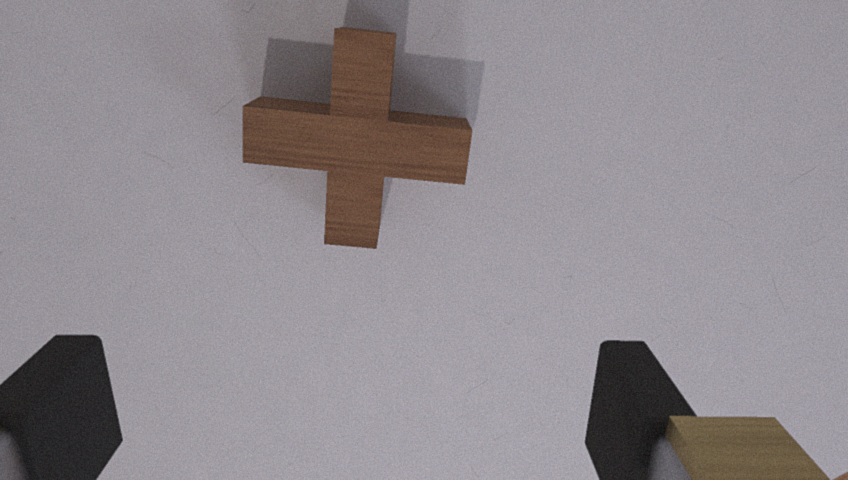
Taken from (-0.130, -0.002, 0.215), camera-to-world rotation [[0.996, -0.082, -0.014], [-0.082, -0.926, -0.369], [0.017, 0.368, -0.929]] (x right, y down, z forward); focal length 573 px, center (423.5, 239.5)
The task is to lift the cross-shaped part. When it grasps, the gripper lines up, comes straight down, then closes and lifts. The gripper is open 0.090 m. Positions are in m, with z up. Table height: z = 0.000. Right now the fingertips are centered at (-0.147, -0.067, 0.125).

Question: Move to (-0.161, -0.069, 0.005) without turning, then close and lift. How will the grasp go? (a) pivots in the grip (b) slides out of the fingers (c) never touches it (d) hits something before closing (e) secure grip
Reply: e

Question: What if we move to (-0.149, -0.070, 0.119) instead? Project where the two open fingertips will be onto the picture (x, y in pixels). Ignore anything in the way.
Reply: (117, 387) and (570, 391)

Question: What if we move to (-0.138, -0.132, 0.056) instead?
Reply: (290, 421) and (553, 423)

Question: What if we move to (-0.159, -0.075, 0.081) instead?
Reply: (157, 316) and (498, 319)
